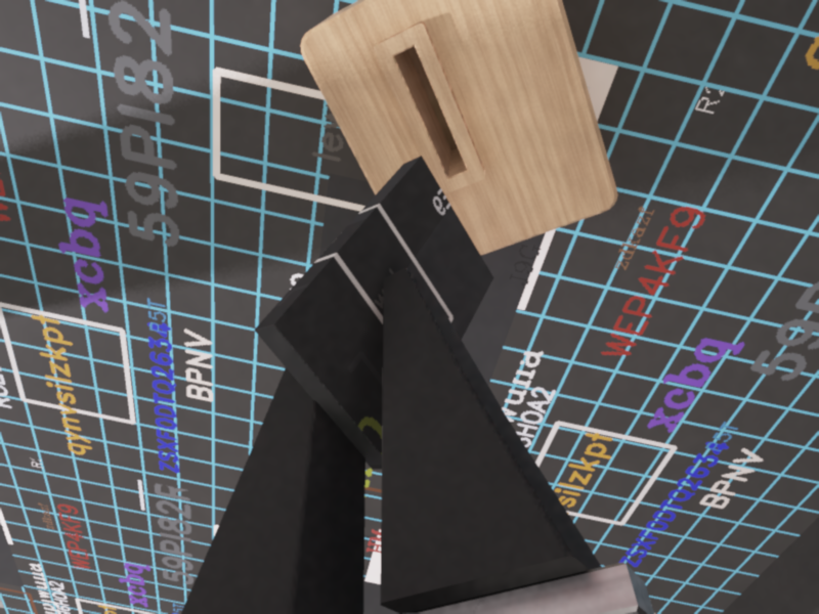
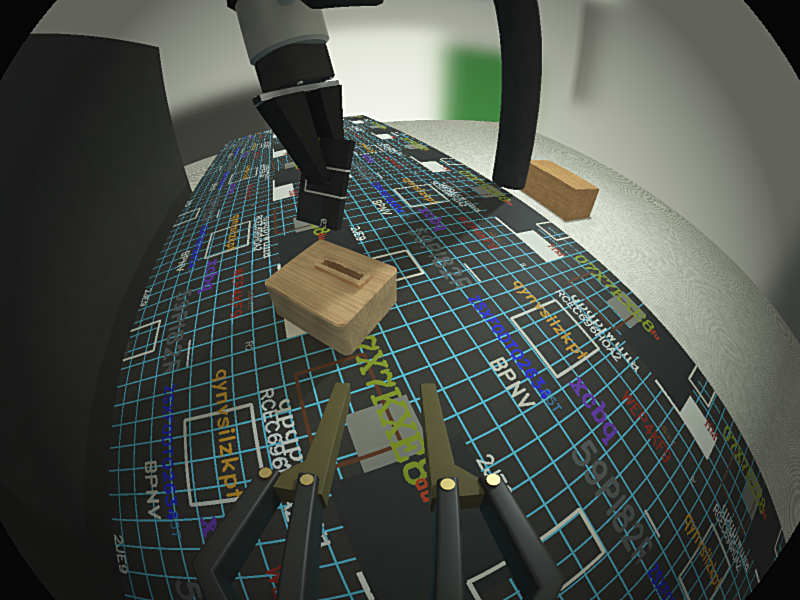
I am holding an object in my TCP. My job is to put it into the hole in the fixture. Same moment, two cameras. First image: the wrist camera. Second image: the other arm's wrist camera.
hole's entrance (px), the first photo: (432, 116)
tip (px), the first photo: (450, 222)
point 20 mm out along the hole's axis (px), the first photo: (428, 135)
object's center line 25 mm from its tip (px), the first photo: (416, 272)
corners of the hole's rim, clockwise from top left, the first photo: (393, 56), (414, 46), (467, 170), (448, 178)
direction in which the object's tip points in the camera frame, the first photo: [0.41, -0.63, 0.66]
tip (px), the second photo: (317, 224)
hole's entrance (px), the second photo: (341, 268)
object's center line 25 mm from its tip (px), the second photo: (321, 195)
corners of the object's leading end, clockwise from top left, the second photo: (296, 220), (301, 218), (341, 229), (336, 231)
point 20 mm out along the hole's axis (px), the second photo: (338, 250)
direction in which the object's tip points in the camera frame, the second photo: [-0.20, 0.87, 0.46]
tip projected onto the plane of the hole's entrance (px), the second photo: (324, 260)
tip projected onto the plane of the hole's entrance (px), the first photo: (454, 174)
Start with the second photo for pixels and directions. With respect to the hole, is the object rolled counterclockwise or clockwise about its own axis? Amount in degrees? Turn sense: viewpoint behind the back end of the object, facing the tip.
7° counterclockwise
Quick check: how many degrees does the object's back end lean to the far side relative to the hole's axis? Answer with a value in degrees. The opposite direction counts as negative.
14
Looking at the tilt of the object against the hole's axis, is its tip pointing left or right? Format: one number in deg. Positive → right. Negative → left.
-15
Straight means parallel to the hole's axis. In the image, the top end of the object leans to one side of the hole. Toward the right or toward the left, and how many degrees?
Toward the right, 15°
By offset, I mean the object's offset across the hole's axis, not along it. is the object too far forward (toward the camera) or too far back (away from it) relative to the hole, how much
too far back, 16.4 mm
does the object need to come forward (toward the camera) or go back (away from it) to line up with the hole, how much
forward, 16.4 mm
